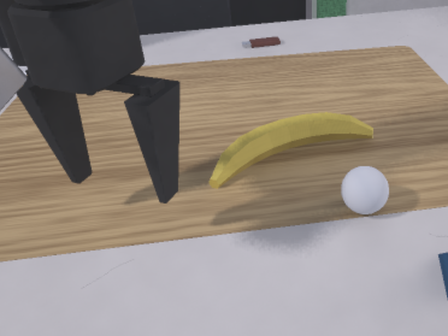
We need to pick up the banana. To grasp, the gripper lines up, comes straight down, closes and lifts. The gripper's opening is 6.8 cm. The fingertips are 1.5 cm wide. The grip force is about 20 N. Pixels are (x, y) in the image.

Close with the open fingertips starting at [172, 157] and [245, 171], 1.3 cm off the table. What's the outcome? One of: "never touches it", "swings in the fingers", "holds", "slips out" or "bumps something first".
slips out
